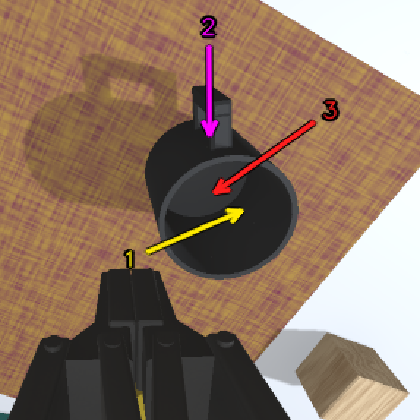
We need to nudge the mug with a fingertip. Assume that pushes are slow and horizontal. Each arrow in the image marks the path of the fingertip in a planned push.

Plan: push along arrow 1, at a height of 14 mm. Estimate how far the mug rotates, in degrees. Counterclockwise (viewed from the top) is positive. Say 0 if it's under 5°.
54

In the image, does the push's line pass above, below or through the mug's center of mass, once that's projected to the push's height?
Below it

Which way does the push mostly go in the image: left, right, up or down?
right

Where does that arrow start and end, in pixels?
From [148, 251] to [240, 211]
